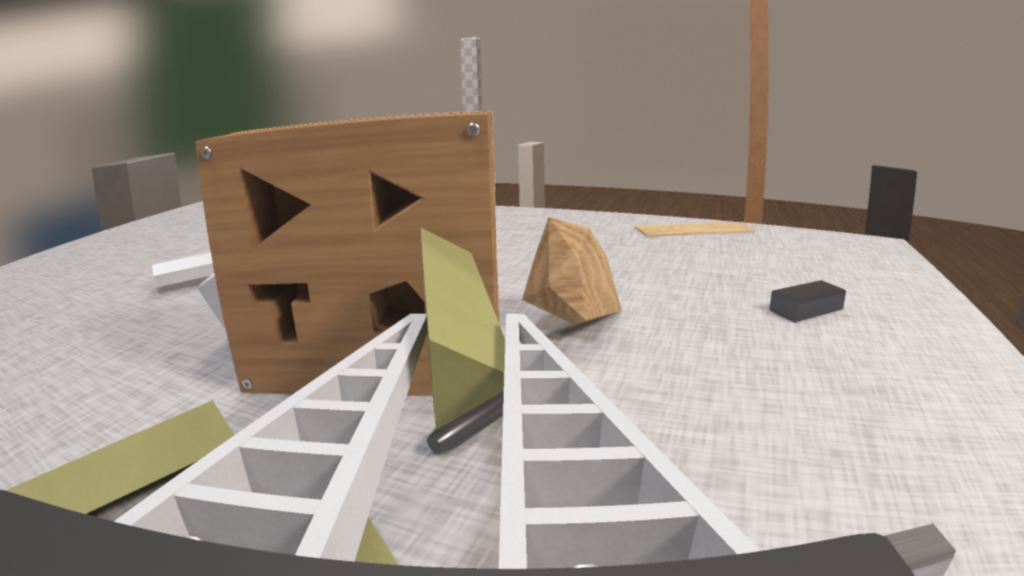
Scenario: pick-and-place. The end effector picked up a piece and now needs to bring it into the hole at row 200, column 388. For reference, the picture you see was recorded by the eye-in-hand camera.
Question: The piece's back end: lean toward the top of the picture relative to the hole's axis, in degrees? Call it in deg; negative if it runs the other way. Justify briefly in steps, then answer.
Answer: Tip at (438, 254)
50 mm back along its center line: (446, 301)
If it were straight, that would be at (416, 302)
The difference has a component of 0.9 px toward the top of the picture
At about 3.3 px/mm, that's 0.9 / 3.3 = 0.3 mm
Its back end leans asin(0.3 / 50) = 0° that way
Answer: 0
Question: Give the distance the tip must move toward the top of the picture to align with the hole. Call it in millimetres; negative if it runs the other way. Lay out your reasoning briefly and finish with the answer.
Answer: Tip at (438, 254), hole at (388, 200)
Gap along the axis ≈ 12.0 mm
Pushed straight in, it lands at (442, 246)
Its miss has a component of 46.9 px toward the bottom of the picture
Scale that way ≈ 2.52 px/mm
Offset = 46.9 / 2.52 = 18.6 mm
Answer: +18.6
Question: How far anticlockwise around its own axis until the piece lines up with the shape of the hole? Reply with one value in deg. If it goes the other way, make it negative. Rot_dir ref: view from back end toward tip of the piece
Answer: +2
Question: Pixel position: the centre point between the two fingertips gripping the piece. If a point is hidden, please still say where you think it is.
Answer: (466, 322)
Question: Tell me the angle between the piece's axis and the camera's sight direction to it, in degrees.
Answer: 16°
